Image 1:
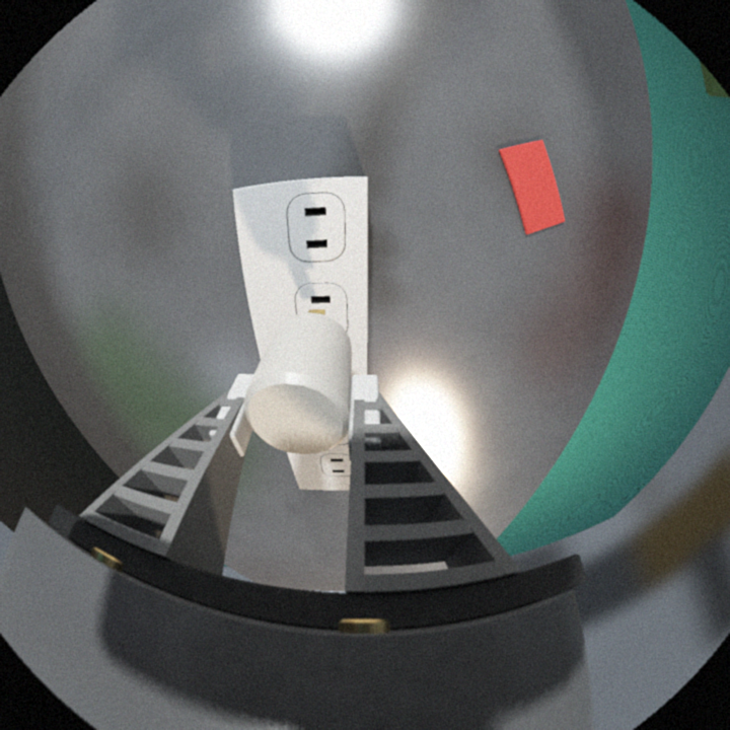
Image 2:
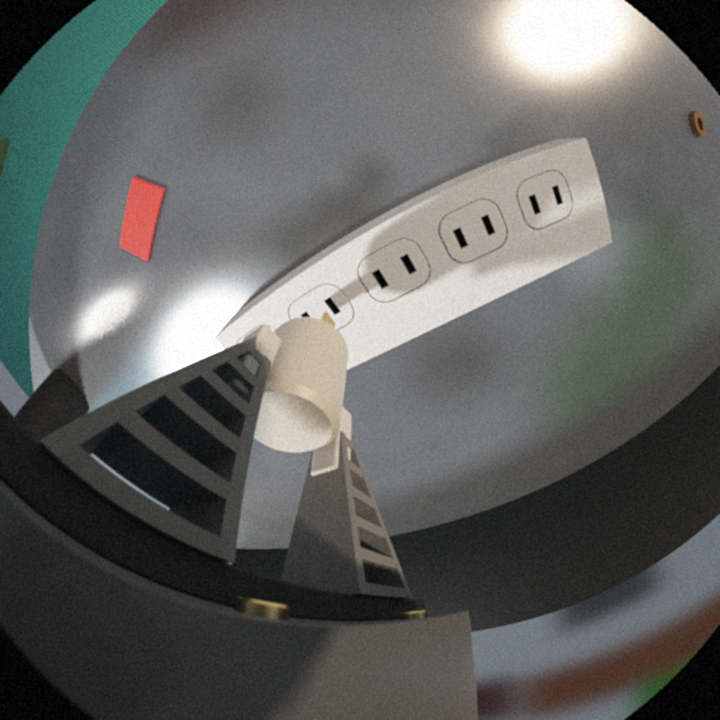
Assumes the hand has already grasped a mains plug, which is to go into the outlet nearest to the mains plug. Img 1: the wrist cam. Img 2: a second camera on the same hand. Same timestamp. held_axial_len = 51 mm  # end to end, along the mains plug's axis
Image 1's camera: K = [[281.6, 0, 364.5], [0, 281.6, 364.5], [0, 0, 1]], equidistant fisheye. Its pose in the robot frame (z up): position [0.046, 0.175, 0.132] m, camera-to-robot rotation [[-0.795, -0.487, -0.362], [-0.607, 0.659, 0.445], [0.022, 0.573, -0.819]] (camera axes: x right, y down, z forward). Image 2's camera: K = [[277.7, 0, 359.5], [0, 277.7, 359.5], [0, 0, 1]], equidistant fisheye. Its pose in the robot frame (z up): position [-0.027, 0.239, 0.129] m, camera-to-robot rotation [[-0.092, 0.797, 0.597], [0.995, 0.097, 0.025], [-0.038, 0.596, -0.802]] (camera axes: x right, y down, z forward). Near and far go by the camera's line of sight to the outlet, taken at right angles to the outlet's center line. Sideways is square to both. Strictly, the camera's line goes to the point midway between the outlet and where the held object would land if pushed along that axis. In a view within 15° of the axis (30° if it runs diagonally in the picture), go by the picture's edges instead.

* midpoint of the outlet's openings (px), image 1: (321, 313)
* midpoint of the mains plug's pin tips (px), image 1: (318, 325)
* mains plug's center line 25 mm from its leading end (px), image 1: (309, 362)
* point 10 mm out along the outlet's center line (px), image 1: (318, 324)
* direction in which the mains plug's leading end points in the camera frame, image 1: [-0.02, -0.57, 0.82]
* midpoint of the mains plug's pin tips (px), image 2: (316, 325)
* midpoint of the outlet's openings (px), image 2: (320, 313)
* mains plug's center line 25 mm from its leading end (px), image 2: (303, 363)
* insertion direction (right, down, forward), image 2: [0.04, -0.60, 0.80]
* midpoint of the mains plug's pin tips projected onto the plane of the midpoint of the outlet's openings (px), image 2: (320, 312)
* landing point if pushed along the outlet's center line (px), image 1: (321, 314)
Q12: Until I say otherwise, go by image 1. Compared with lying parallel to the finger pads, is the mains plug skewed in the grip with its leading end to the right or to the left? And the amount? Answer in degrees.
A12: 1 deg left
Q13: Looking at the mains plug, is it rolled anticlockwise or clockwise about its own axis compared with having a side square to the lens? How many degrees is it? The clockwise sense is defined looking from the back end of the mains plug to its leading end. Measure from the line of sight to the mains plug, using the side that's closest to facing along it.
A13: 18 deg anticlockwise
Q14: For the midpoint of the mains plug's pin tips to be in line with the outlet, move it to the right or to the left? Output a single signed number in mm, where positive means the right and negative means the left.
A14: -0.1
